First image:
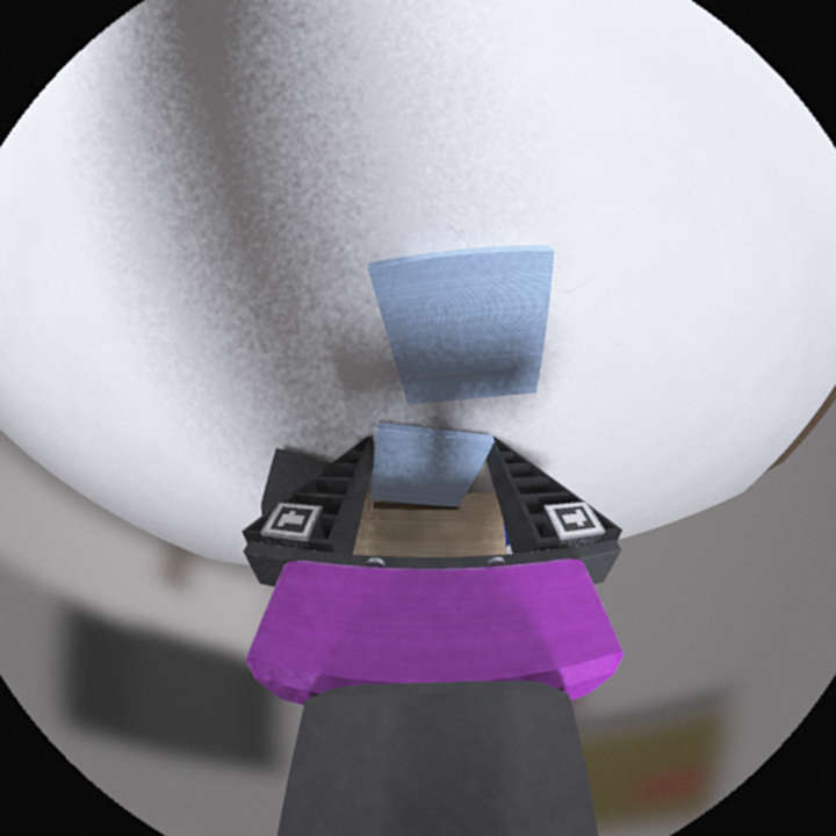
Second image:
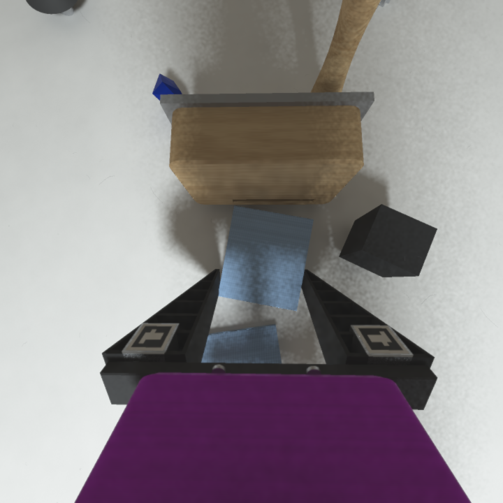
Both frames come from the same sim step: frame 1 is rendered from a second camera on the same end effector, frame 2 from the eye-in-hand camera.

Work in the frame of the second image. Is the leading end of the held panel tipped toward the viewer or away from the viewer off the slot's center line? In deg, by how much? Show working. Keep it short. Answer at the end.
If it were straight, the held panel would be seen about 72° from end-on
It's seen about 80° from end-on
Its tail end leans 80 - 72 = 8° away from the viewer, so its leading end points toward the viewer
Answer: toward, 8 degrees

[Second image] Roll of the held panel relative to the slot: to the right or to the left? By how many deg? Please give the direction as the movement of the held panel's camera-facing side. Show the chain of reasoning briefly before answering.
Across its leading end, its midline runs from x=234, y=206 to x=312, y=219
Matched to the slot, that would run from x=234, y=206 to x=312, y=219
So it's rolled about 0°
Answer: 0 degrees

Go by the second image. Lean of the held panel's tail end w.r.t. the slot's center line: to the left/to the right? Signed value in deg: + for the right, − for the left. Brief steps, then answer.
Leading end at x=273, y=212
50 mm back along its center line: x=261, y=280
If it were straight, that would be at x=274, y=282
The difference has a component of 13.2 px to the left
At about 1.4 px/mm, that's 13.2 / 1.4 = 9.4 mm
Its tail end leans asin(9.4 / 50) = 11° that way, so its leading end points to the right
Answer: -11

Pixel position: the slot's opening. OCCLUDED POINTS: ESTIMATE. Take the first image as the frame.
x=415, y=505

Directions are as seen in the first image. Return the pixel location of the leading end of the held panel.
x=415, y=500

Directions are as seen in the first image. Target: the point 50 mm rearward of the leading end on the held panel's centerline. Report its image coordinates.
x=430, y=453

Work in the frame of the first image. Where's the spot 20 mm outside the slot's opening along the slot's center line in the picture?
x=415, y=494

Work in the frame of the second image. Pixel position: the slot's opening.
x=273, y=200

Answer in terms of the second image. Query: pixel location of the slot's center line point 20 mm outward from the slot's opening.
x=273, y=227

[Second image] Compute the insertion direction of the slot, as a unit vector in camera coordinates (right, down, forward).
[0.00, -0.99, 0.14]

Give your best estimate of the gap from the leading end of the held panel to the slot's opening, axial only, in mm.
9.1 mm

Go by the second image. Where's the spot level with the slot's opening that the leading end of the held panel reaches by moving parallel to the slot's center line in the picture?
x=273, y=200

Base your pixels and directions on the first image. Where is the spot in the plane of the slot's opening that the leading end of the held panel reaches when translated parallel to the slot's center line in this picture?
x=416, y=505
